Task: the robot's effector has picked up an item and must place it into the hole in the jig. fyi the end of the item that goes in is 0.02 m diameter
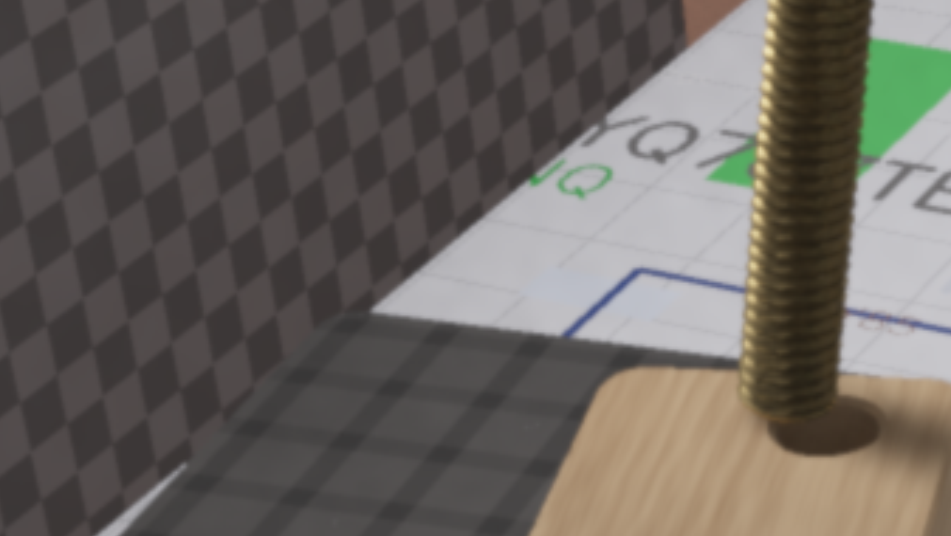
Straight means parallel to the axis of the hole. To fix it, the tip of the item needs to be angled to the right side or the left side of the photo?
It needs to be angled to the right side.
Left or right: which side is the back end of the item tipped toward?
Right
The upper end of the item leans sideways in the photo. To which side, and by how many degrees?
Right, 8°
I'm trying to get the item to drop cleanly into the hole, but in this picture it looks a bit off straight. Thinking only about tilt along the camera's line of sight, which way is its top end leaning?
Toward the camera
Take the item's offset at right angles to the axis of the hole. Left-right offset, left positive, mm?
7.2 mm
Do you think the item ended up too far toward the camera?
No
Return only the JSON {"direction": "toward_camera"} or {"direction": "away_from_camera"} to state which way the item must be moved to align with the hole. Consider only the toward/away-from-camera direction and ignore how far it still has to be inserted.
{"direction": "toward_camera"}
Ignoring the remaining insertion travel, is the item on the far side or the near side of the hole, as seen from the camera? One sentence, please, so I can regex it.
It is on the far side.
